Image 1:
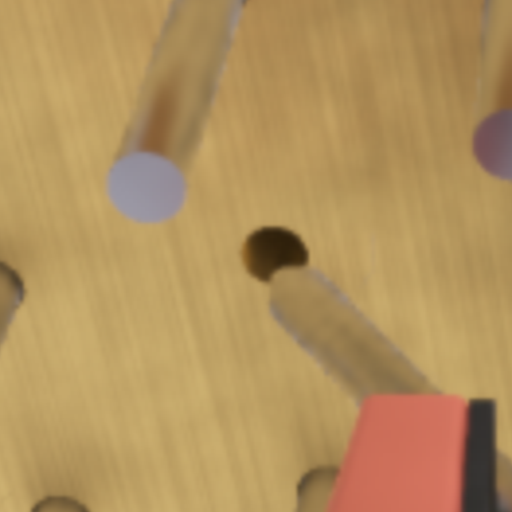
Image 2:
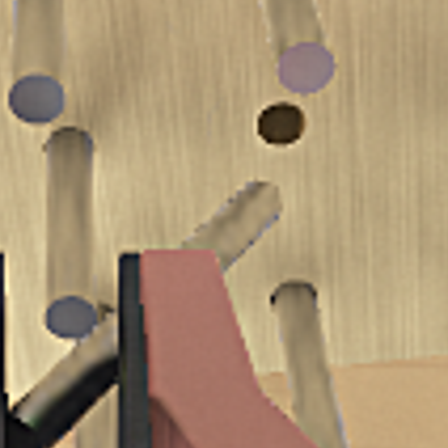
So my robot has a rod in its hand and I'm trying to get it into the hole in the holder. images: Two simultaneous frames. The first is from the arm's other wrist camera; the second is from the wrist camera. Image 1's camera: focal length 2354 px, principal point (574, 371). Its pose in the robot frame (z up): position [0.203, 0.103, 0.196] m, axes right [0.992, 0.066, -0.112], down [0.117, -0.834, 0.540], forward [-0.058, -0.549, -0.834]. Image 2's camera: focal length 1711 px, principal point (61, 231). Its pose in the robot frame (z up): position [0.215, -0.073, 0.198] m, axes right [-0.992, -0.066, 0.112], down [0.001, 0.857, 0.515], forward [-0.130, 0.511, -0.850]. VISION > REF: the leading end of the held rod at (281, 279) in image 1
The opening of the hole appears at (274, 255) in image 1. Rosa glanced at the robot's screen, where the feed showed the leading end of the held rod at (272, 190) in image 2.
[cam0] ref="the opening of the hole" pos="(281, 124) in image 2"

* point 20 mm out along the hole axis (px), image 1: (244, 394)
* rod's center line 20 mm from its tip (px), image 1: (407, 408)
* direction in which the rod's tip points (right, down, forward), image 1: [-0.52, -0.47, 0.72]
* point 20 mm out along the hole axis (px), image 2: (304, 223)
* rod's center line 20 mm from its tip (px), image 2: (182, 279)
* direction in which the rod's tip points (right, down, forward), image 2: [0.52, -0.44, 0.73]
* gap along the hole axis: 8.8 mm
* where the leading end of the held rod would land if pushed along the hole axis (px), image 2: (264, 148)
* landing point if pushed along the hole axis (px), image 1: (293, 222)

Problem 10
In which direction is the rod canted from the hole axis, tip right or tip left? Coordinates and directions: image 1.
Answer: left

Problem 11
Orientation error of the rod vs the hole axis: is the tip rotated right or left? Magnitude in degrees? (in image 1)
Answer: 30 degrees left

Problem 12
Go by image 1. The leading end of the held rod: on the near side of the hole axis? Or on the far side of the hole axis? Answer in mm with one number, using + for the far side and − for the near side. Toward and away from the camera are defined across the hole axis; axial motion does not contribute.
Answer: -3.3

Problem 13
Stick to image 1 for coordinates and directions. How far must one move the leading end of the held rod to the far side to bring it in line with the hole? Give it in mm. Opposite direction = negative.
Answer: 3.3

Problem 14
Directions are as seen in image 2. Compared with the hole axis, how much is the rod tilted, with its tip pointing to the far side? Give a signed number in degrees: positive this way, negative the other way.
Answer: 10

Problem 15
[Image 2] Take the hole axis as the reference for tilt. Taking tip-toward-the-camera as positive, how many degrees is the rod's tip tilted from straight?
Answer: -10 degrees

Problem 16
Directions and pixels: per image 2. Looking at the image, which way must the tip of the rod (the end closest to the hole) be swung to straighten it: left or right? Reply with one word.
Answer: left

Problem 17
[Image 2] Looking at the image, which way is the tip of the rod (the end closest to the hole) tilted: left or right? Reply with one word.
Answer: right
